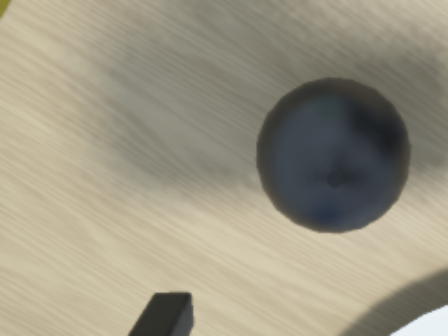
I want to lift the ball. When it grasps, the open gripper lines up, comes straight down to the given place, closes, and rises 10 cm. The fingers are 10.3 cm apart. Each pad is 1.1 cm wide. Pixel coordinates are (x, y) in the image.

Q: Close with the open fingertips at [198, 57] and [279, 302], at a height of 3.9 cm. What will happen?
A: The fingers miss it, and close on air.
